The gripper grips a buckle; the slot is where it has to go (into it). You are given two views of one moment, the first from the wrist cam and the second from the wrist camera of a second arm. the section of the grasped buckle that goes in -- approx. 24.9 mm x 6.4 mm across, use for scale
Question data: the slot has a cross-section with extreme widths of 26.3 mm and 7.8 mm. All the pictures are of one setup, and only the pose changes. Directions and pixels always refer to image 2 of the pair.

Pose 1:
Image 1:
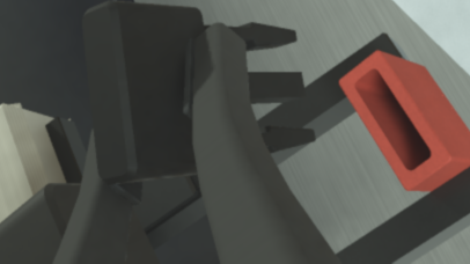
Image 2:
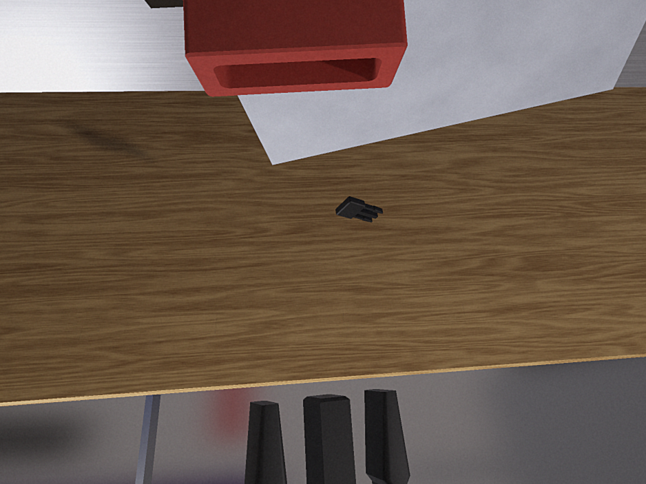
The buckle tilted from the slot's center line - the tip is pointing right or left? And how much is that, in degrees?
0°
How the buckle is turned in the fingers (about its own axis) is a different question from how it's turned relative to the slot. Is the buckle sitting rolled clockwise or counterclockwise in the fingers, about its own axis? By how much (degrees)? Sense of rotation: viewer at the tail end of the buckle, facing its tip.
25° clockwise
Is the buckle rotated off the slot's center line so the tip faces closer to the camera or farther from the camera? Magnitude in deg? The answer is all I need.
11° farther
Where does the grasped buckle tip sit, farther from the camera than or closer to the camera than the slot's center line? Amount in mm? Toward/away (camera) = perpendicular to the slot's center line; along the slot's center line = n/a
2.0 mm farther
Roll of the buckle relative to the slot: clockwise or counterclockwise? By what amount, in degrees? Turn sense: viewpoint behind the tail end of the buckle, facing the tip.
25° clockwise
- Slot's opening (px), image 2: (298, 73)
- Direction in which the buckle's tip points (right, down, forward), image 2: [-0.06, -0.96, 0.28]

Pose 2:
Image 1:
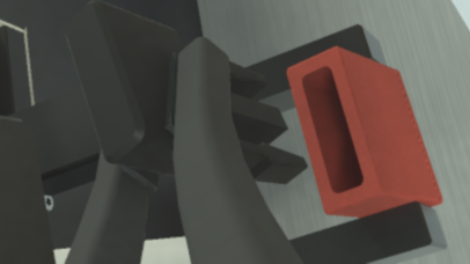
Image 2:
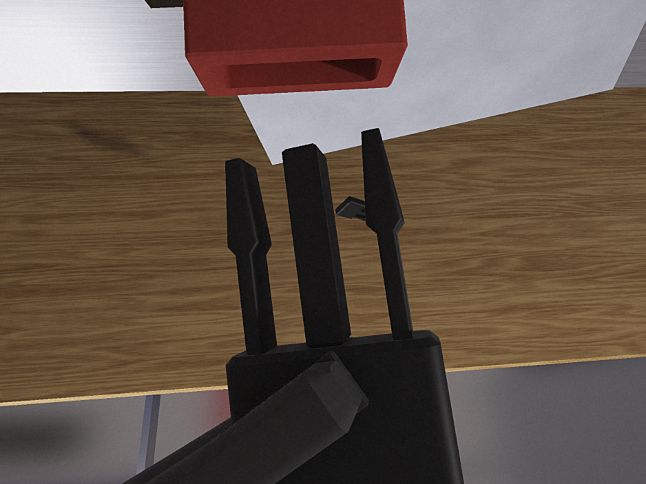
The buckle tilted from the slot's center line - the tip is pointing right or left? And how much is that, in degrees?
4° left
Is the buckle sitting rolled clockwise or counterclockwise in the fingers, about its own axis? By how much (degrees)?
0°
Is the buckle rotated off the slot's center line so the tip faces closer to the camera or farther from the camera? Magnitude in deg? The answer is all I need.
2° farther
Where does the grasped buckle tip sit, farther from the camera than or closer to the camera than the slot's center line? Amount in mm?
5.4 mm closer
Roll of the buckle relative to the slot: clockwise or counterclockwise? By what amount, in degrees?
15° counterclockwise
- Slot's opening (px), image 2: (298, 73)
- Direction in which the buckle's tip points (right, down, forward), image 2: [-0.13, -0.98, 0.12]

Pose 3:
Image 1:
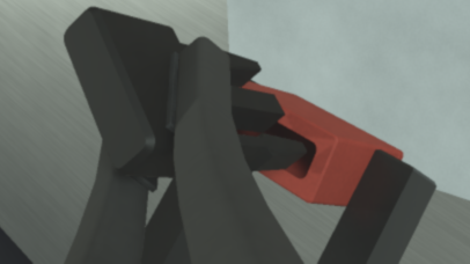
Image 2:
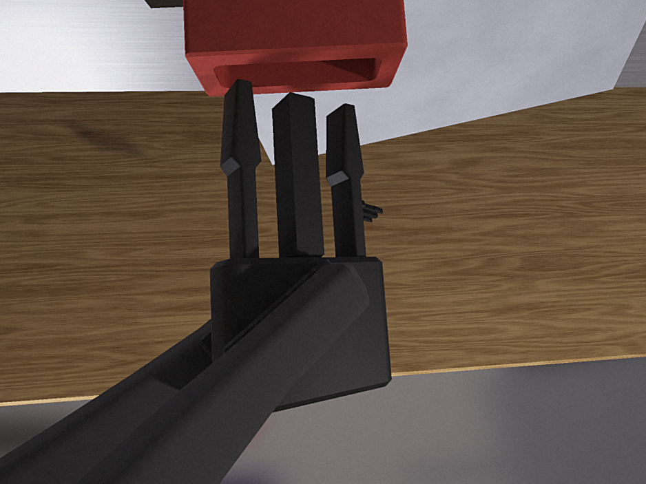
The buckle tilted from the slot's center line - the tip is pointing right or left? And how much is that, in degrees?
0°
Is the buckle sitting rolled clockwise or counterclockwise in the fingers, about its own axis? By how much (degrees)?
0°
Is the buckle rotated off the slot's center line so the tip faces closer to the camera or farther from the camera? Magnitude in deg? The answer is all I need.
2° farther
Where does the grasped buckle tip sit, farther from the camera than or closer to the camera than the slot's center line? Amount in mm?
4.9 mm farther
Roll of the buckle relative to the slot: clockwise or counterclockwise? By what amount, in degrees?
31° clockwise
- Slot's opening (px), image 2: (298, 73)
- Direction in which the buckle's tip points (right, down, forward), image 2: [-0.06, -0.99, 0.13]

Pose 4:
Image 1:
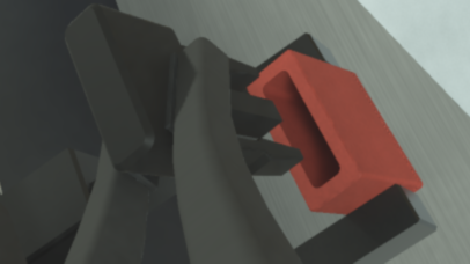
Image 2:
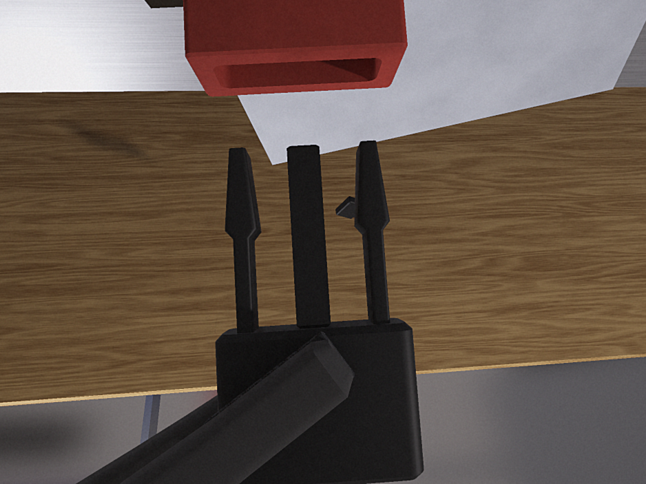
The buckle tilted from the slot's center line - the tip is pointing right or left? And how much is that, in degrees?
0°
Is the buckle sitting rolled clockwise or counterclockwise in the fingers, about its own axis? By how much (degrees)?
0°
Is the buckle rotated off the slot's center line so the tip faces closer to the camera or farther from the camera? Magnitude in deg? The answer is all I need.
0°
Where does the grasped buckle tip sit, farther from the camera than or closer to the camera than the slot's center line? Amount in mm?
0.0 mm
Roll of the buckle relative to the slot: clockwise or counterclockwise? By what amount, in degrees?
0°
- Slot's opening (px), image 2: (298, 73)
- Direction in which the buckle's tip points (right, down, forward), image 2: [-0.06, -0.99, 0.09]
